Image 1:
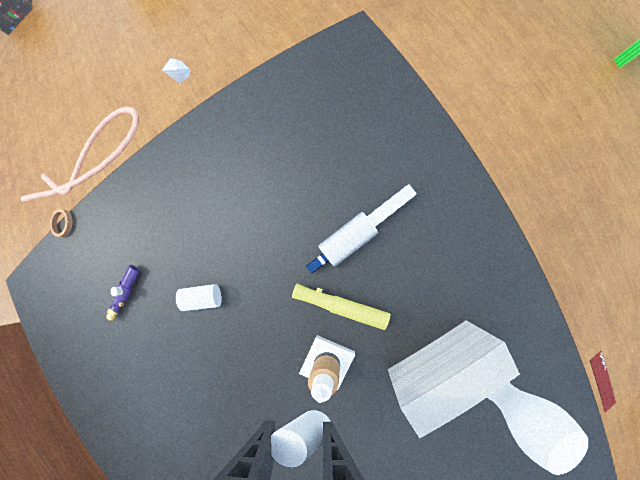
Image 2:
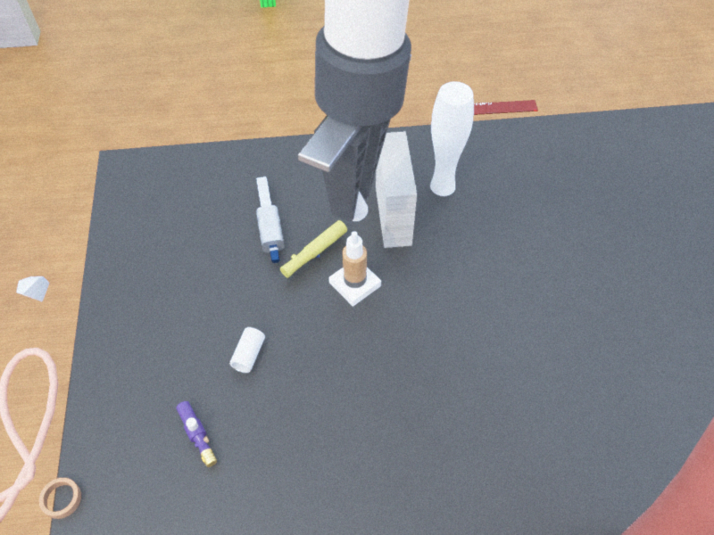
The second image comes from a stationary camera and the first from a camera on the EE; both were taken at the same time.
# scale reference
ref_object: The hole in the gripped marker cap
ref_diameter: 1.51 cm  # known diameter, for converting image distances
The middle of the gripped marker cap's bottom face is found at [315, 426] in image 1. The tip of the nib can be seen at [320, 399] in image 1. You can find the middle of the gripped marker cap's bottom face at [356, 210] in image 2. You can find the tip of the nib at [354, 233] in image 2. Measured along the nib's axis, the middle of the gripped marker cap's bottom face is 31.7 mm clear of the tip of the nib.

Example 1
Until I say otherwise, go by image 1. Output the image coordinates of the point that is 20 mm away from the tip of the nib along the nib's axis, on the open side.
[317, 413]
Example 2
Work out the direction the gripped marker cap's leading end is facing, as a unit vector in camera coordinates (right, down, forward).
[0.35, 0.18, 0.92]
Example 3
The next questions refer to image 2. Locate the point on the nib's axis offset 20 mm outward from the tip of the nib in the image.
[354, 219]
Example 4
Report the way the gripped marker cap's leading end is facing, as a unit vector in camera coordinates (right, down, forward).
[0.26, 0.38, 0.89]
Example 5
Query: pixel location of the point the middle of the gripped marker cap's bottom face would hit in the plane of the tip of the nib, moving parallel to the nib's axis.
[356, 234]
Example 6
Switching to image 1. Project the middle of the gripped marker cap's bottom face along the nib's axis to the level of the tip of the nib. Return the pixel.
[320, 402]
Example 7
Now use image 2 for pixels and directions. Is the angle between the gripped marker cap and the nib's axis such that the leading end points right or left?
Right
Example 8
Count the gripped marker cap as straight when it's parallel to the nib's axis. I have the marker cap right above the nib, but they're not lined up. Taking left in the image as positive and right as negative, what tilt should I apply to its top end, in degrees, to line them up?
-15°
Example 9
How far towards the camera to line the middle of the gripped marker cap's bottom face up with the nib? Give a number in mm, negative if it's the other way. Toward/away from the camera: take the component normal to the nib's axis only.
-1
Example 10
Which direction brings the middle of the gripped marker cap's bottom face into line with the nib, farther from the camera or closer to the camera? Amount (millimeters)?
1 mm farther
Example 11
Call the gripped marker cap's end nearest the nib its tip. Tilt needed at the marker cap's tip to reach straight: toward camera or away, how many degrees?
Toward, 11°
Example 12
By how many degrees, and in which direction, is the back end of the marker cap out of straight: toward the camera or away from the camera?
11°, toward the camera
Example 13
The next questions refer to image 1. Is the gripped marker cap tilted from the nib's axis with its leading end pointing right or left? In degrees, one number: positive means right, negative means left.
18
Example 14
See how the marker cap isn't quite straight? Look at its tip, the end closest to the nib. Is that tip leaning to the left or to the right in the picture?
Right
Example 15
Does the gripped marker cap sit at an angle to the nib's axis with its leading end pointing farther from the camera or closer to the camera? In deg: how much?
6° farther
